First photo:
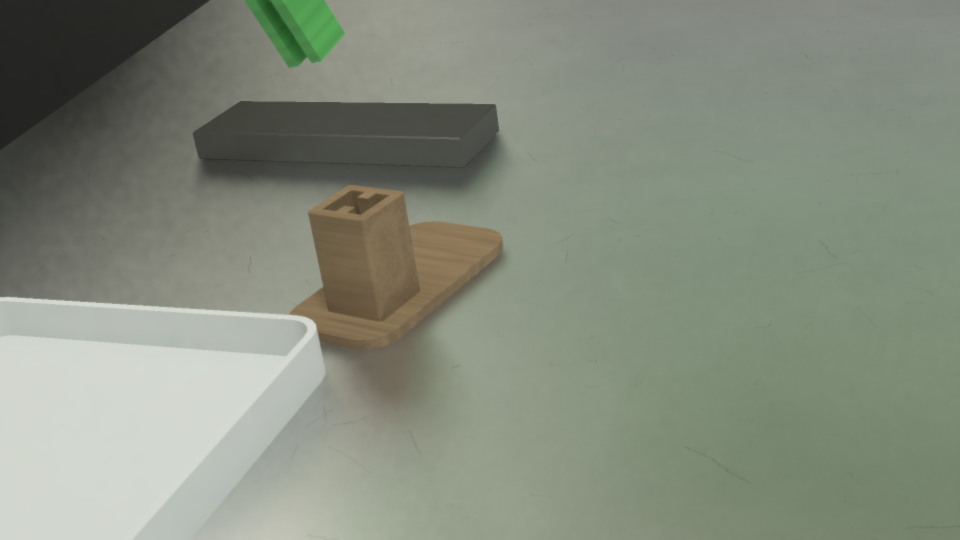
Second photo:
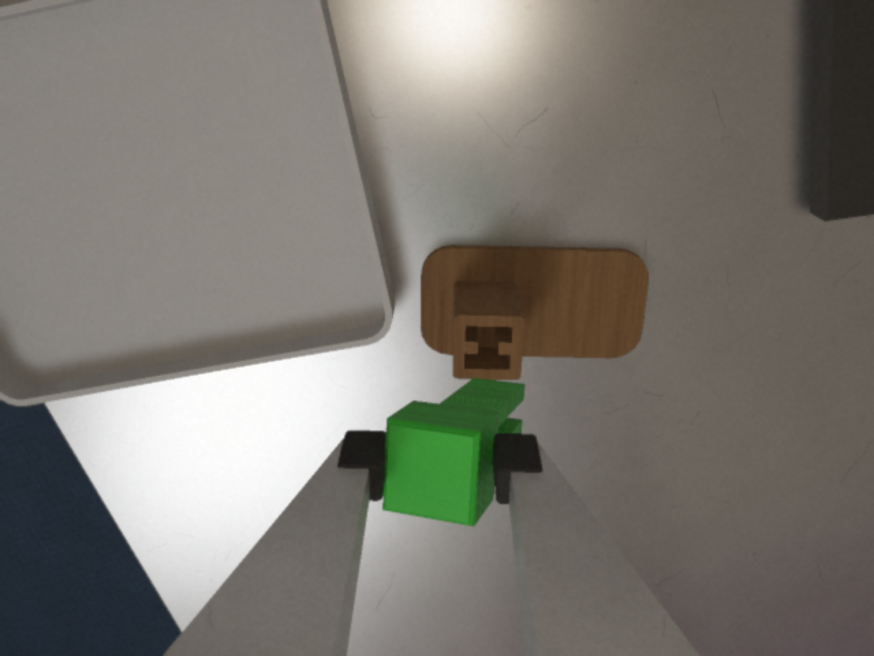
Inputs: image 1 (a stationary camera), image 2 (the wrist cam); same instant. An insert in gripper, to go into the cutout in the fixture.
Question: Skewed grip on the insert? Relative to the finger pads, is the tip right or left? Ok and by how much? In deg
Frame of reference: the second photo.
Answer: Right, 17 deg

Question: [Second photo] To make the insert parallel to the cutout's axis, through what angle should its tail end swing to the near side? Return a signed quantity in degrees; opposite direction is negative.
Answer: -16

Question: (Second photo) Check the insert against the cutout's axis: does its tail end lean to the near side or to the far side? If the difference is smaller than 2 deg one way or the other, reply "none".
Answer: Near side

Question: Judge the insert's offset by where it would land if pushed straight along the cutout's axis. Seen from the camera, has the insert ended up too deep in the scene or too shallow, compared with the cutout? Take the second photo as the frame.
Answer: Too shallow

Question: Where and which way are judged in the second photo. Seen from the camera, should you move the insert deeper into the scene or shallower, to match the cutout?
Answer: Deeper

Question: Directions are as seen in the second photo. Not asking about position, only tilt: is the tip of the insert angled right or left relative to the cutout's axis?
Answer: Right

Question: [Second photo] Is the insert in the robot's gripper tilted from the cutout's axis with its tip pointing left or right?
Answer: Right

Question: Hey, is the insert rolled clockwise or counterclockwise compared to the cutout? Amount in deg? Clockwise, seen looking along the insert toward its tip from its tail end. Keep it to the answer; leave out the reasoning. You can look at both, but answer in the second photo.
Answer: 0 deg
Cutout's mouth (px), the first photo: (355, 202)
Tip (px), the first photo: (317, 50)
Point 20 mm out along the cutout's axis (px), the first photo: (344, 140)
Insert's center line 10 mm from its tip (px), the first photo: (298, 22)
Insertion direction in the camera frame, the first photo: [0.13, 0.89, 0.44]
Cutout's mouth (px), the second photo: (488, 348)
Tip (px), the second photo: (497, 406)
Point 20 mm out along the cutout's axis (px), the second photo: (491, 375)
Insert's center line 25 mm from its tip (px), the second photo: (471, 431)
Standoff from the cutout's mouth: 47.1 mm
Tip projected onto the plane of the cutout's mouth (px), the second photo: (489, 336)
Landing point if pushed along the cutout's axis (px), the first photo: (345, 200)

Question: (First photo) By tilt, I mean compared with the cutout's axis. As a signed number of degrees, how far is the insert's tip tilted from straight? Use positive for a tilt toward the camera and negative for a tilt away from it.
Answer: -5°

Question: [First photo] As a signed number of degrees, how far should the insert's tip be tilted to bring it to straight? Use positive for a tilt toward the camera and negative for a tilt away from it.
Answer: +5°
